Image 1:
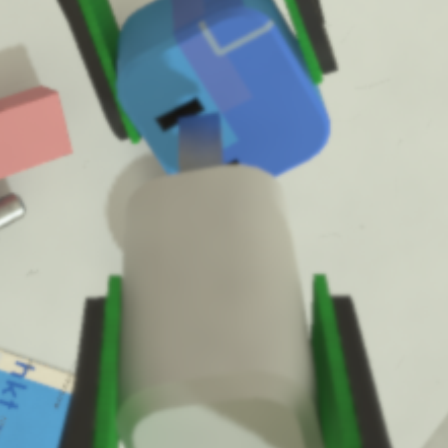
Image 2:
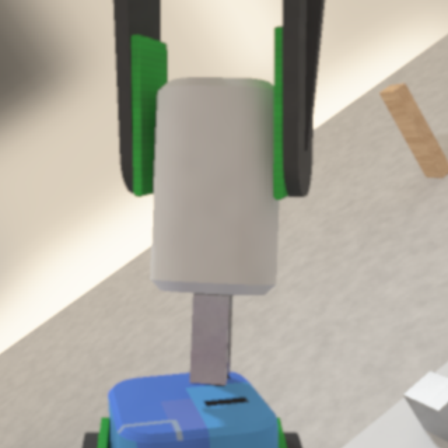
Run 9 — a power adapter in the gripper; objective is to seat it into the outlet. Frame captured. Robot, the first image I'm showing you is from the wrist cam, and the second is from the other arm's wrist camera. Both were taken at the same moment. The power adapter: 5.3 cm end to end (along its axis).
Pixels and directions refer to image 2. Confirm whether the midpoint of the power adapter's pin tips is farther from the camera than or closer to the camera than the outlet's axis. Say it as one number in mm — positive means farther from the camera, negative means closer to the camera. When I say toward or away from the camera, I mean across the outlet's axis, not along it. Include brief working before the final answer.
Image 2: leading end at [210, 379], outlet at [217, 389]
Image 1: leading end at [207, 148], outlet at [200, 145]
Let g be the gap along the axis, d the offset away from image 2's camera, and s the offset to the right in image 2
s ≈ -1.2 mm
In image 2 it looks 1.8 mm out along the axis: 0.94 g + 0.34 d = 1.8
In image 1 it looks 0.6 mm out along the axis: 0.5 g + 0.85 d + 0.19 s = 0.6
Solving: g = 2.0 mm, d = -0.2 mm
=> -0.2
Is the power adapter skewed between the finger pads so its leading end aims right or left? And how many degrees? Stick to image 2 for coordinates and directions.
0°
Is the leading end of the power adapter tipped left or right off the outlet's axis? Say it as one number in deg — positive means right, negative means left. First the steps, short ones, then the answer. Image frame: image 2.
Leading end at [210, 379]
50 mm back along its center line: [221, 107]
If it were straight, that would be at [200, 102]
The difference has a component of 21.0 px right
At about 5.55 px/mm, that's 21.0 / 5.55 = 3.8 mm
Its tail end leans asin(3.8 / 50) = 4° that way, so its leading end points left
=> -4
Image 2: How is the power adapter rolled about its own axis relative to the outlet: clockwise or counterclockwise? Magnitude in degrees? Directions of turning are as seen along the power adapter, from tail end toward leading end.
17° clockwise
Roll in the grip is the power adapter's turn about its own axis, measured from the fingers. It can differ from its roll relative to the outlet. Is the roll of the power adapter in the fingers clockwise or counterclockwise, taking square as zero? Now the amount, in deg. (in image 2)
12° counterclockwise
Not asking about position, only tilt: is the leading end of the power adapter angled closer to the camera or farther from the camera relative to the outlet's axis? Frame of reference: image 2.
closer
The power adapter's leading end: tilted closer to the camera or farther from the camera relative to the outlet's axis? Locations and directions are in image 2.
closer
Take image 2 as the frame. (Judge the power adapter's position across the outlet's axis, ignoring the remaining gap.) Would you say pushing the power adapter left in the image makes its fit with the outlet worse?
Yes
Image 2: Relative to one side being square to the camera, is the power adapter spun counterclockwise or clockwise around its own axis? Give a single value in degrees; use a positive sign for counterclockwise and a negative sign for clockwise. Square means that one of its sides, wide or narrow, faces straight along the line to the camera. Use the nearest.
-4
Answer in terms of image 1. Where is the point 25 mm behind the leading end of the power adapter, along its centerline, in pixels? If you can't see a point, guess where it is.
[213, 270]
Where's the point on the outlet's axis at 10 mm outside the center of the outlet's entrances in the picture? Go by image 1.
[203, 179]
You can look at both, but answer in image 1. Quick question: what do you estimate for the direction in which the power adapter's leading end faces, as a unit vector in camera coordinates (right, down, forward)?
[0.00, -0.53, 0.85]
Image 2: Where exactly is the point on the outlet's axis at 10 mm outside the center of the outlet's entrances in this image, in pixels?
[215, 335]
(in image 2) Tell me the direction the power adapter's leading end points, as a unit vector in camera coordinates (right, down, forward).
[-0.04, 1.00, -0.06]
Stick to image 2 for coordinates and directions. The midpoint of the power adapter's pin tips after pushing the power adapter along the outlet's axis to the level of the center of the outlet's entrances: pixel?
[211, 389]
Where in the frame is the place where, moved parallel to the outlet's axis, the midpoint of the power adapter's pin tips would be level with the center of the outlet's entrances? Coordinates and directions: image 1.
[207, 142]
